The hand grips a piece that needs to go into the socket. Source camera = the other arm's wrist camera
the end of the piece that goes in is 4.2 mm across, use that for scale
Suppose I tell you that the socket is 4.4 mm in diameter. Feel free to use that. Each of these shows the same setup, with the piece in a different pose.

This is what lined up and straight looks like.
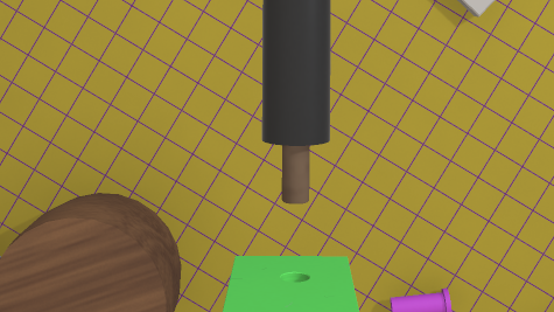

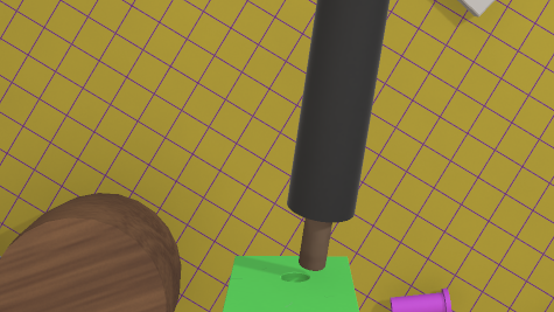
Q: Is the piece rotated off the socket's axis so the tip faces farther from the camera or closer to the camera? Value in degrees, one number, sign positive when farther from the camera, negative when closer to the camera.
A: 9
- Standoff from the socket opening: 2 mm

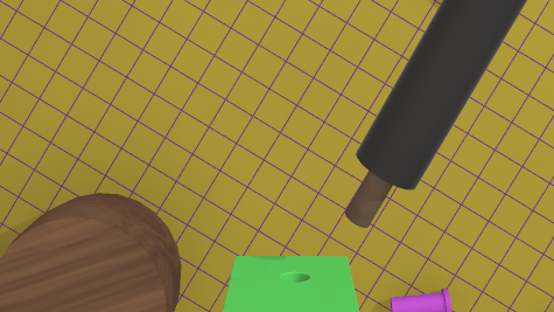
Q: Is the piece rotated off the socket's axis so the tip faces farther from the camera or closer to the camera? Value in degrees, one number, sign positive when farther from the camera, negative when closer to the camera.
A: 11
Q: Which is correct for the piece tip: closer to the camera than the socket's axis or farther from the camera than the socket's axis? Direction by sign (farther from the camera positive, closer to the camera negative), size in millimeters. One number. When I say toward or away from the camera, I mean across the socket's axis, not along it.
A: 1
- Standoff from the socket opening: 9 mm
